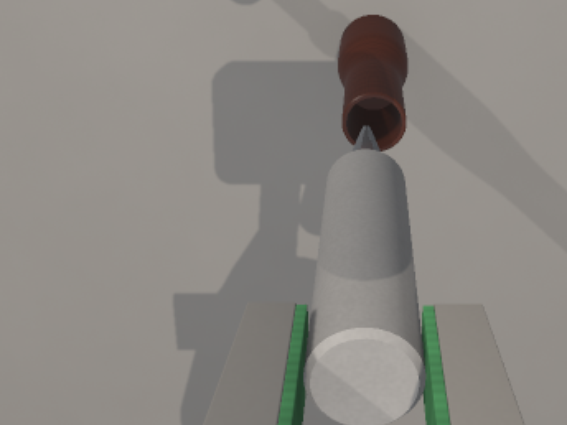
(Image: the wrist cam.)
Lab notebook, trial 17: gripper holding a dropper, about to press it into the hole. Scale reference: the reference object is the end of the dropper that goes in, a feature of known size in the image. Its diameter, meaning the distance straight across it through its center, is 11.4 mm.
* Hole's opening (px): (374, 123)
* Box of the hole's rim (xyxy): [346, 97, 402, 148]
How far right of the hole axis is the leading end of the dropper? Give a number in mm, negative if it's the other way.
-2
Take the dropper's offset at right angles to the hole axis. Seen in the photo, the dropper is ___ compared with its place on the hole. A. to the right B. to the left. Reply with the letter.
B
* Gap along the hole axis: 11 mm
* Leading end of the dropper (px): (366, 129)
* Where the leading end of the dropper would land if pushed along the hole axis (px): (366, 113)
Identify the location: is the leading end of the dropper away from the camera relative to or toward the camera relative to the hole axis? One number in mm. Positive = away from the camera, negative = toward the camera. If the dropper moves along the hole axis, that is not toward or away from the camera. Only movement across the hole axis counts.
-3
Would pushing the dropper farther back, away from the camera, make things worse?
No
